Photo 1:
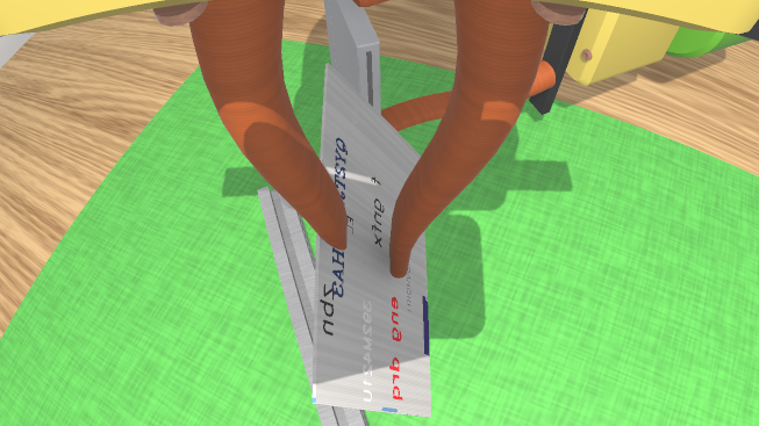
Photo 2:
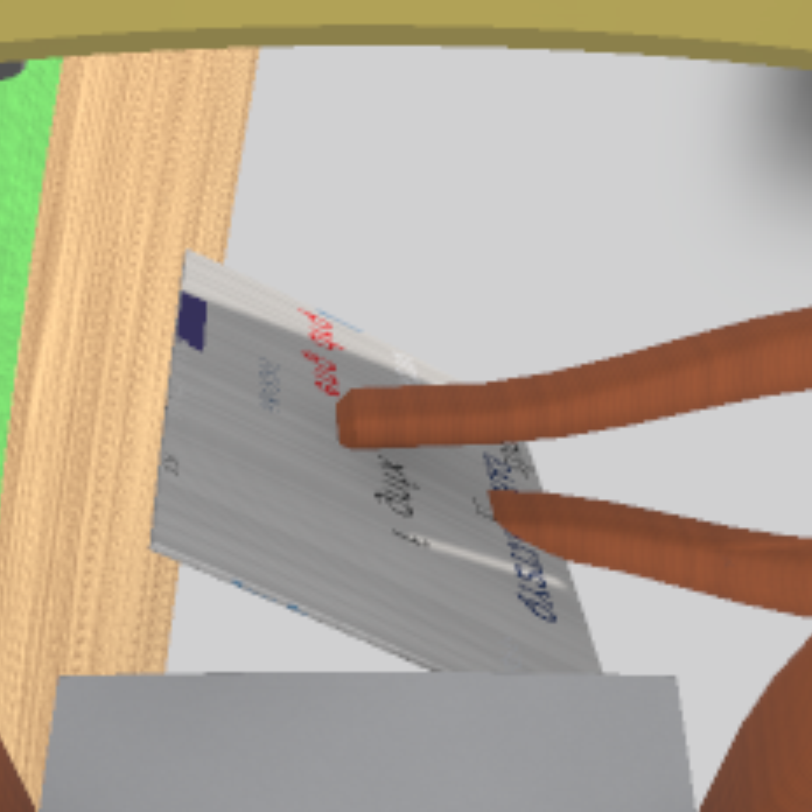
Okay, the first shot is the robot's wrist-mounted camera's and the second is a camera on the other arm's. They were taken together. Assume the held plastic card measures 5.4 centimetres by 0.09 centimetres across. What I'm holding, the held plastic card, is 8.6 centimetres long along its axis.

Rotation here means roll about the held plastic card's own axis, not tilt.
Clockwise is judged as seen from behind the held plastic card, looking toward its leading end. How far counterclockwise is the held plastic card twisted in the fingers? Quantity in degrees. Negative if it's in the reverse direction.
31

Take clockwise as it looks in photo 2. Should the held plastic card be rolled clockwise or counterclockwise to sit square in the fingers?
counterclockwise

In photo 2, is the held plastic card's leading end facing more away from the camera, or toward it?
toward

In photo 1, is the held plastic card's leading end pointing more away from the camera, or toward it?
away

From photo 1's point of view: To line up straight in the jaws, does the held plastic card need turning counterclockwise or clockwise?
clockwise

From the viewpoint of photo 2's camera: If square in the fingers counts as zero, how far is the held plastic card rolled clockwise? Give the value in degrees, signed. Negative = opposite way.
31
